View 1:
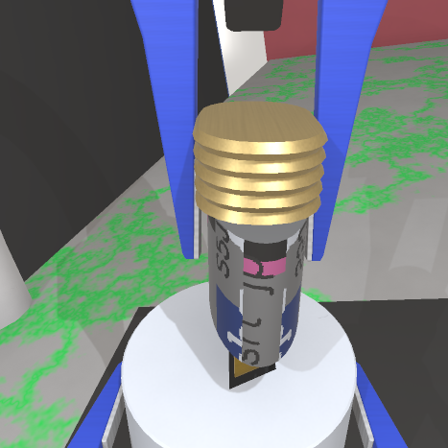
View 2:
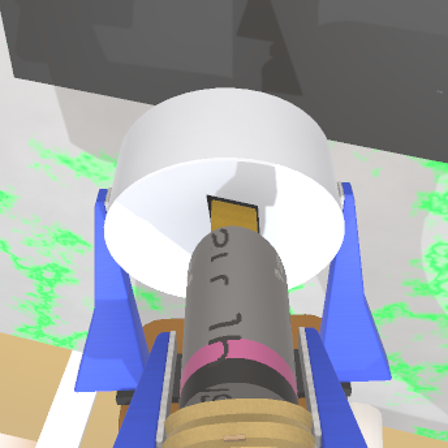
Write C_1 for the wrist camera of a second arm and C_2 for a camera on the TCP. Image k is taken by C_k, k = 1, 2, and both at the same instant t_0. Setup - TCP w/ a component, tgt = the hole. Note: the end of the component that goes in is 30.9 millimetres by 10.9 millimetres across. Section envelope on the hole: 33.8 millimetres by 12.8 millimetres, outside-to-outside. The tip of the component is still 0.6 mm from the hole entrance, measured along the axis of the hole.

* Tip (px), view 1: [251, 335]
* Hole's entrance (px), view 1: [250, 338]
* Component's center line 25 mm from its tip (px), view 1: [253, 265]
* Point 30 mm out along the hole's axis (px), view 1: [252, 253]
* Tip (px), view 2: [237, 233]
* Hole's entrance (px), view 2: [236, 232]
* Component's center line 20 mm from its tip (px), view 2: [238, 303]
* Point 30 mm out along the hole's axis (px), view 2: [237, 343]
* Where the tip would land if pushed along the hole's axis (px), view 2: [237, 231]
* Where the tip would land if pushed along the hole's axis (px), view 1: [251, 336]
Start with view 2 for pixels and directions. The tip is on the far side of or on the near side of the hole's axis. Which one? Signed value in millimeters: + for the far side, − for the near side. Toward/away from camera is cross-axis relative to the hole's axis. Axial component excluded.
-1
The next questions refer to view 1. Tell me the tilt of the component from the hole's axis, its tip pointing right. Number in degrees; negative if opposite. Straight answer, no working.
0.0
